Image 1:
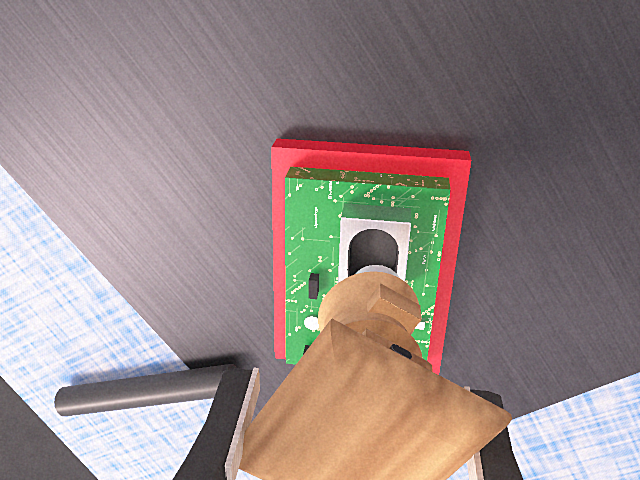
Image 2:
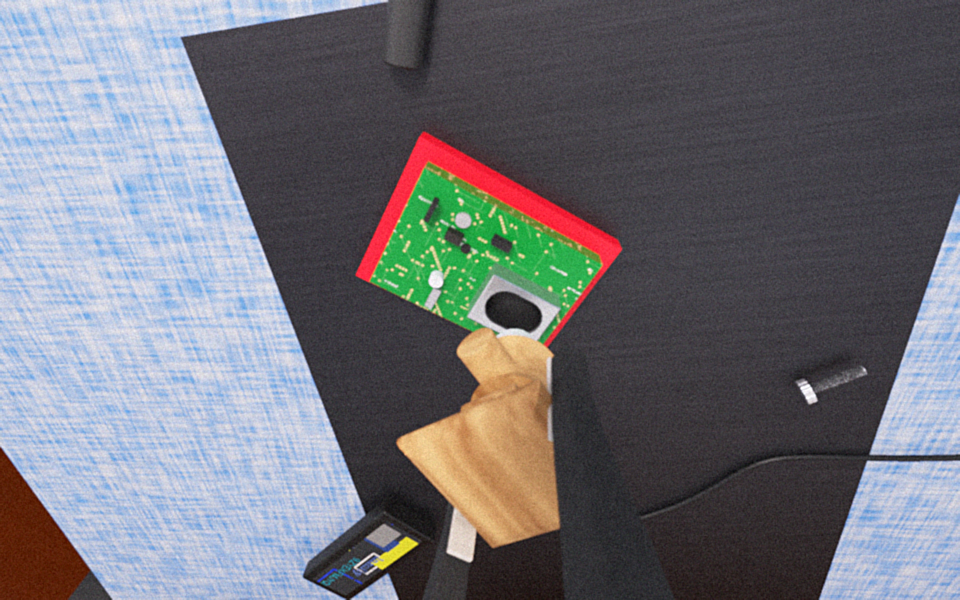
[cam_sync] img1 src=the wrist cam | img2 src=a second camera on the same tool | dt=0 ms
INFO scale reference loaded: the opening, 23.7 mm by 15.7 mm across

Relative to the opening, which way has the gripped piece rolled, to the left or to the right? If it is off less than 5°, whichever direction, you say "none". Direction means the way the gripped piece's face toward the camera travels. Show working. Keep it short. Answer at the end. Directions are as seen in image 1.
Across its tip, its midline runs from (348, 283) to (390, 306)
Matched to the opening, that would run from (344, 292) to (394, 296)
So it's rolled about 29° to the right
Final answer: right
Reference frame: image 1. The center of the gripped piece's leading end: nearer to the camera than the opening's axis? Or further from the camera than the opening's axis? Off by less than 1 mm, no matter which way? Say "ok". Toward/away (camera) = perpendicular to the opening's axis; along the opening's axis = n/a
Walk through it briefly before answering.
Image 1: tip at (369, 294), opening at (372, 261)
Image 2: tip at (520, 353), opening at (513, 313)
Let g be the gap along the axis, d the offset away from image 1's camera, and s the offset to the right in image 1
s ≈ 0.1 mm
In image 1 it looks 9.9 mm out along the axis: 0.5 g + 0.87 d = 9.9
In image 2 it looks 14.5 mm out along the axis: 0.52 g - 0.45 d + 0.73 s = 14.5
Solving: g = 25.1 mm, d = -3.0 mm
Final answer: nearer
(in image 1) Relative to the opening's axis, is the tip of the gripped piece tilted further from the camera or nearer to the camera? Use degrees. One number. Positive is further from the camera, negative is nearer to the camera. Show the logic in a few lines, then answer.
Tip at (369, 294)
50 mm back along its center line: (361, 423)
If it were straight, that would be at (355, 417)
The difference has a component of 5.9 px further from the camera
At about 3.3 px/mm, that's 5.9 / 3.3 = 1.8 mm
Its rear end leans asin(1.8 / 50) = 2° that way, so its tip points nearer to the camera
Final answer: -2
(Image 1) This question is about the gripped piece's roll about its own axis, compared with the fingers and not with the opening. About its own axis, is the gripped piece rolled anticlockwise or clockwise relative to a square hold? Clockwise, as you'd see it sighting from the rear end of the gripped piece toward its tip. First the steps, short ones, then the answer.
Across its tip, its midline runs from (348, 283) to (390, 306)
Square in the fingers, that would run from (344, 292) to (394, 296)
So it's rolled about 29° clockwise
Final answer: clockwise
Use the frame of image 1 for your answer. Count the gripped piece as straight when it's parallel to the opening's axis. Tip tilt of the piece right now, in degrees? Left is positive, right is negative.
+2°
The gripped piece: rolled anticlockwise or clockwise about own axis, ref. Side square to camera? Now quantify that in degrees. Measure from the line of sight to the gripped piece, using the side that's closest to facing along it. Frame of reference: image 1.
29° clockwise
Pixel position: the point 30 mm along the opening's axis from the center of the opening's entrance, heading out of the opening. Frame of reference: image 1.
(367, 312)
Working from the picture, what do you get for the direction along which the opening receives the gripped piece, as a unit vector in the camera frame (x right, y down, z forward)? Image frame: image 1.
[0.13, -0.47, 0.87]
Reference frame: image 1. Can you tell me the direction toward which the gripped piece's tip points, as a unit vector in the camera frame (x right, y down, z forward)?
[0.11, -0.50, 0.86]
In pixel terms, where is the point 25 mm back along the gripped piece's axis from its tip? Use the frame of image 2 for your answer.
(517, 399)
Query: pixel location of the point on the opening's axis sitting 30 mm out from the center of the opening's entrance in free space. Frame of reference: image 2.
(513, 357)
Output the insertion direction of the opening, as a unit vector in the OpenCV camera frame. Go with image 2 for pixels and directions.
[0.06, -0.50, 0.87]
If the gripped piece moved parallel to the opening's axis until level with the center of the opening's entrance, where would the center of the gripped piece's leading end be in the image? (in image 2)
(519, 317)
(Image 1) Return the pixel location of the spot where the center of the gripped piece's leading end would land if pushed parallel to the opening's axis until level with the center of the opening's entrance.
(373, 253)
